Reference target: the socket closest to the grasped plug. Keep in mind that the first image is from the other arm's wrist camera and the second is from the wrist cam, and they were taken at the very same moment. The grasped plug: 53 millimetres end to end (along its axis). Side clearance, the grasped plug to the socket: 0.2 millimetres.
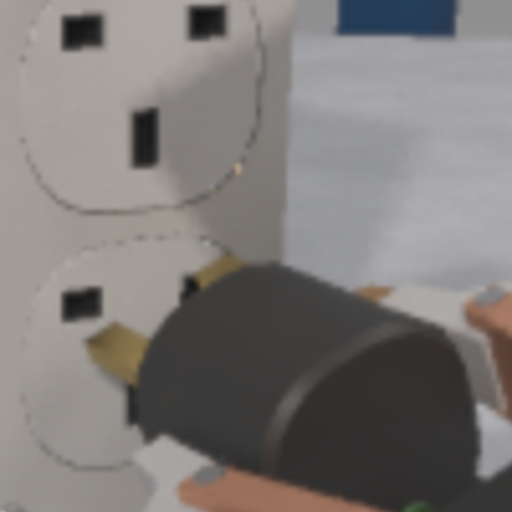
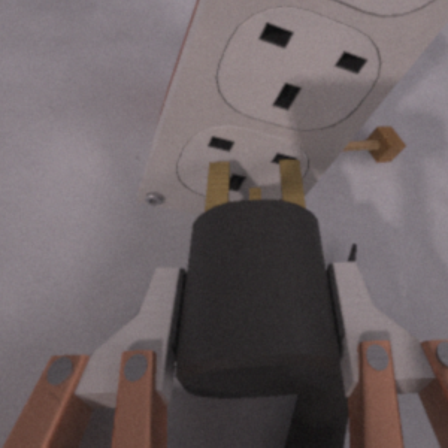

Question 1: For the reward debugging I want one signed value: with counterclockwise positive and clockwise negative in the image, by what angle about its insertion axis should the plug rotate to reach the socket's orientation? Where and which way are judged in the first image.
-23°

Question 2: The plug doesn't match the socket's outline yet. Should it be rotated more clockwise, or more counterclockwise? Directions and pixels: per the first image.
It should be rotated more clockwise.

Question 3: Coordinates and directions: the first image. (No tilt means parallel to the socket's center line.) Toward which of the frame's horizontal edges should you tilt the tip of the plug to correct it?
Toward the bottom edge

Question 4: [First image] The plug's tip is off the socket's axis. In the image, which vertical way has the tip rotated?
Up

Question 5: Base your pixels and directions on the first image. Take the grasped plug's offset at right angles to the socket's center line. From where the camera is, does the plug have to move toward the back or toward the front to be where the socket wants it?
front

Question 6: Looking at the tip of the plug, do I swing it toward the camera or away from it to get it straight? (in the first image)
Away

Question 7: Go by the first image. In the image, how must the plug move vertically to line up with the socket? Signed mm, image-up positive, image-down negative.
-1.9 mm

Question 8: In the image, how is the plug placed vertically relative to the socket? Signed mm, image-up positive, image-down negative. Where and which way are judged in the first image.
+1.9 mm
